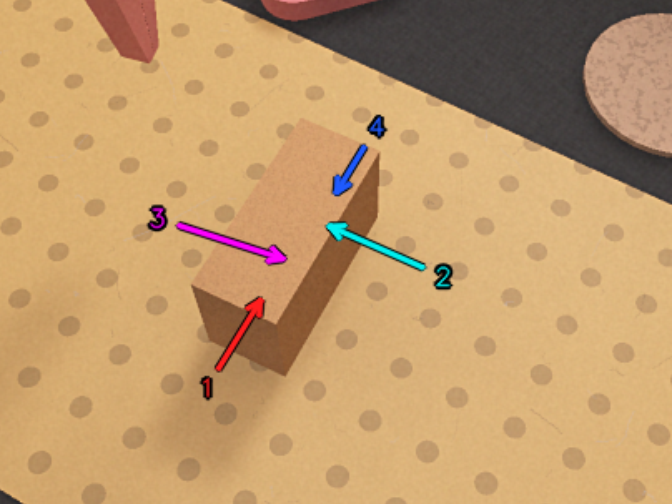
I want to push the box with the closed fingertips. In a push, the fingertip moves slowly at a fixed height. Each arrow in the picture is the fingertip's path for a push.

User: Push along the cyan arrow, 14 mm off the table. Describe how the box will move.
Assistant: It slides, and turns counterclockwise by about 20° (seen from above).
